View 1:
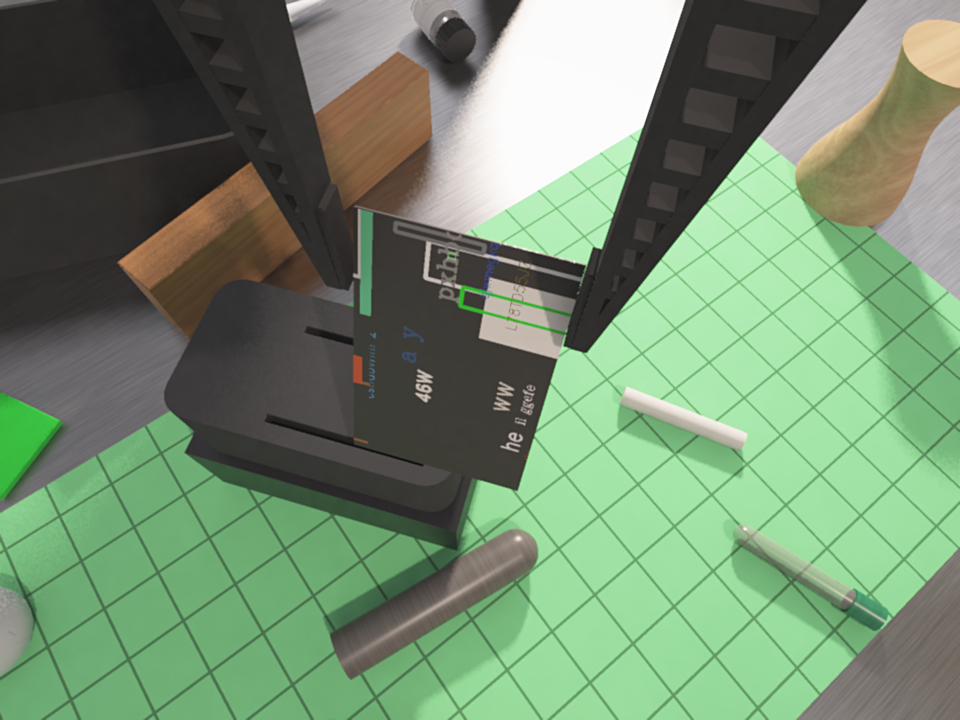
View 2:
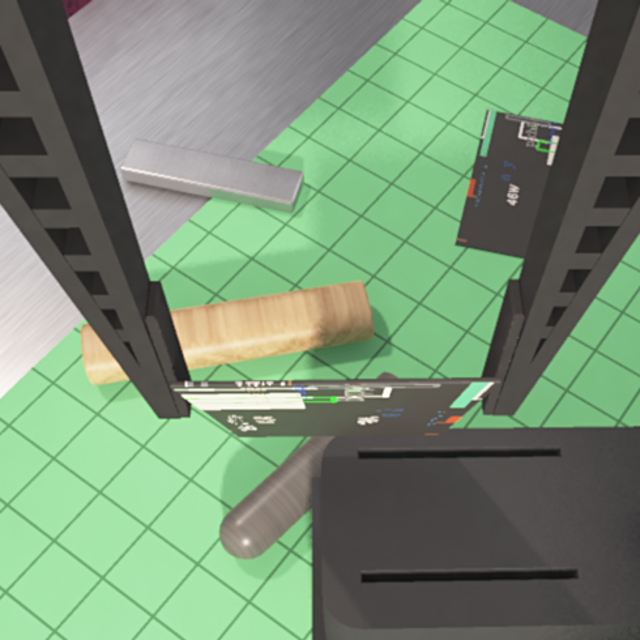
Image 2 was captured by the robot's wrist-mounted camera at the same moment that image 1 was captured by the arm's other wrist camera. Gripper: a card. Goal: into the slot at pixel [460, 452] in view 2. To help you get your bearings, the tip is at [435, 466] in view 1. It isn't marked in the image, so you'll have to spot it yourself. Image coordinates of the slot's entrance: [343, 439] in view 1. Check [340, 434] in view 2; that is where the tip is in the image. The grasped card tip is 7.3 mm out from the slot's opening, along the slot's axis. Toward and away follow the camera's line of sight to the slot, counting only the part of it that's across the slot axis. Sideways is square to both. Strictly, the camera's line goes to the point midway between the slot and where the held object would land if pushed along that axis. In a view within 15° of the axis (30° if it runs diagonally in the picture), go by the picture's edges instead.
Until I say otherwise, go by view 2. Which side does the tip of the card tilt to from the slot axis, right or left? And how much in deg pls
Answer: Left, 3 degrees
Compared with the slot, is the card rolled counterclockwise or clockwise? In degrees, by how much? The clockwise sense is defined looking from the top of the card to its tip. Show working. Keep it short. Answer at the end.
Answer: Across its tip, its midline runs from [244, 435] to [436, 433]
Matched to the slot, that would run from [244, 435] to [436, 433]
So it's rolled about 0°
=> 0 degrees
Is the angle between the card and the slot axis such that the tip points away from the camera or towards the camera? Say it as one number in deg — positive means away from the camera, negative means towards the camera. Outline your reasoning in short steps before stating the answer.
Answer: Tip at [340, 434]
50 mm back along its center line: [338, 410]
If it were straight, that would be at [339, 324]
The difference has a component of 75.7 px towards the camera
At about 4.09 px/mm, that's 75.7 / 4.09 = 18.5 mm
Its top leans asin(18.5 / 50) = 22° that way, so its tip points away from the camera
=> +22
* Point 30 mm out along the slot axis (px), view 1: [326, 407]
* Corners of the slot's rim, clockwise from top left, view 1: [267, 413], [425, 458], [422, 466], [263, 421]
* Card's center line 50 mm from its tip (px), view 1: [451, 351]
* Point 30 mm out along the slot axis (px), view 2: [475, 397]
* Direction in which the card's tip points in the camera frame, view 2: [-0.02, 0.06, 1.00]
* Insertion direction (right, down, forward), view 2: [-0.02, 0.43, 0.90]
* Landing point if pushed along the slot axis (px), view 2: [340, 446]
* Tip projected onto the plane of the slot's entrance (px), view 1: [436, 472]
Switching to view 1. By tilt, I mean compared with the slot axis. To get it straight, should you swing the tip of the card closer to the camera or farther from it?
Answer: farther
